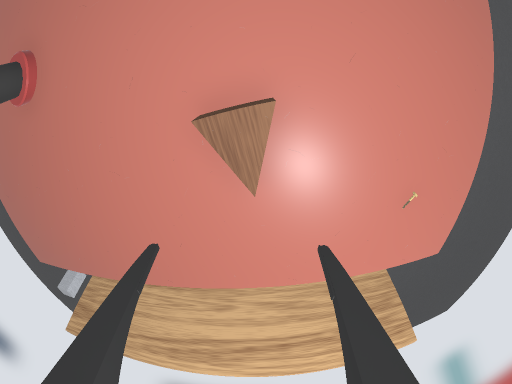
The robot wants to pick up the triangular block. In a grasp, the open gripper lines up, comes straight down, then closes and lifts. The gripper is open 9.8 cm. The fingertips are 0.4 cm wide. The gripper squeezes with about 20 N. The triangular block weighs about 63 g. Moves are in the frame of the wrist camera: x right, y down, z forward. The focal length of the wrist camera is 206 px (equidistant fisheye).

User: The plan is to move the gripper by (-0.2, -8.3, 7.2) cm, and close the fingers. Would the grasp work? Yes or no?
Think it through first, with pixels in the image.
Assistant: Open fingertips: (190, 141) and (292, 139)
Their height above the table: 2.0 cm
Way in: clear.
The fingers overlap it by 1.0 cm from their tips.
Width at the pads: 5.2 cm
Once gripped, the pads press on it about 25° from head-on.
Weight: about 63 g
Center of mass: (241, 137), 0.2 cm horizontally from the middle of where it's gripped
The pads can hold that.
Answer: Yes

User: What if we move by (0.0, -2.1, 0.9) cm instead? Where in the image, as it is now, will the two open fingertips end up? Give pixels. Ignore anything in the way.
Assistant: (163, 211) and (314, 211)

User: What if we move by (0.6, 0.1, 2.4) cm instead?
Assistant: (180, 239) and (315, 239)
